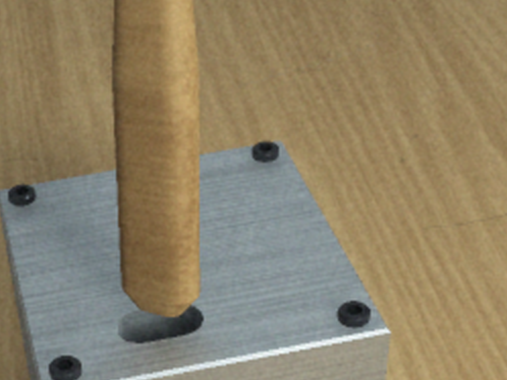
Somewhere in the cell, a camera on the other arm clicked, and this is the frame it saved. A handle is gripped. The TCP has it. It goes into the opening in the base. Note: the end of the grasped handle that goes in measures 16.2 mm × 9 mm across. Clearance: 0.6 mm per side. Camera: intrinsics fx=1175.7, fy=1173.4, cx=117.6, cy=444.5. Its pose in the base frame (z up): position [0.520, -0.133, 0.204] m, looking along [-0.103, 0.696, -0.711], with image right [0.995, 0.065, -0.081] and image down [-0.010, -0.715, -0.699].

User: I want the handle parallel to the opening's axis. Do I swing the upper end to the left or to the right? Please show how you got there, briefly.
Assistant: Leading end at (160, 308)
50 mm back along its center line: (154, 47)
If it were straight, that would be at (144, 71)
The difference has a component of 12.1 px to the right
At about 5.96 px/mm, that's 12.1 / 5.96 = 2.0 mm
Its upper end leans asin(2.0 / 50) = 2° that way, so its leading end points to the left
=> Left
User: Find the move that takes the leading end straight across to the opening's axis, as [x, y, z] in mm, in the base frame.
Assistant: [-0.4, -0.9, 0.0]
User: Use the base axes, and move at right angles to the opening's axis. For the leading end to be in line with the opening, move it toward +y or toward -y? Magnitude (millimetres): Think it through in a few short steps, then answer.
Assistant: Move to the right ≈ -0.5 mm, along [1.00, 0.09, 0.00]
Move further from the camera ≈ -0.9 mm, along [-0.09, 1.00, 0.00]
y: -0.5 × 0.09 + -0.9 × 1.0 = -0.9 mm
=> -y, 0.9 mm
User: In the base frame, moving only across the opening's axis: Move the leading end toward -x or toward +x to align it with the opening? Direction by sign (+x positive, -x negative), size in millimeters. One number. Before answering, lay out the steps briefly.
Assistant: Move to the right ≈ -0.5 mm, along [1.00, 0.09, 0.00]
Move further from the camera ≈ -0.9 mm, along [-0.09, 1.00, 0.00]
x: -0.5 × 1.0 + -0.9 × -0.09 = -0.4 mm
=> -0.4
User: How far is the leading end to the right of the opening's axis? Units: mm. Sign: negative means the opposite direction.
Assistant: +0.5
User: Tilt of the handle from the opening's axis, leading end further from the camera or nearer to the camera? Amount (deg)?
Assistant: Nearer, 12°
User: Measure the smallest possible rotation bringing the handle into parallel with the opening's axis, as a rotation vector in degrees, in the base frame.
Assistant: [12, -1, 0]
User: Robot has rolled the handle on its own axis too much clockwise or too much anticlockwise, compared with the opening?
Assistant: clockwise
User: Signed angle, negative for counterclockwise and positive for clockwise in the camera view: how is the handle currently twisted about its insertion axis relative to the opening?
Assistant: 43°
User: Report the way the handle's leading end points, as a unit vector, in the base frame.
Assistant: [-0.02, -0.20, -0.98]
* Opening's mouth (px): (159, 322)
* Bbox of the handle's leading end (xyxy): [137, 299, 184, 316]
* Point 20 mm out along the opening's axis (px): (153, 239)
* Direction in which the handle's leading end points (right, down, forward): [0.04, 0.83, 0.56]
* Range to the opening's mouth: 23.2 cm
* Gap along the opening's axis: 3.0 mm
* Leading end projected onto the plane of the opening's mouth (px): (161, 319)
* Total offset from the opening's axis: 1.0 mm
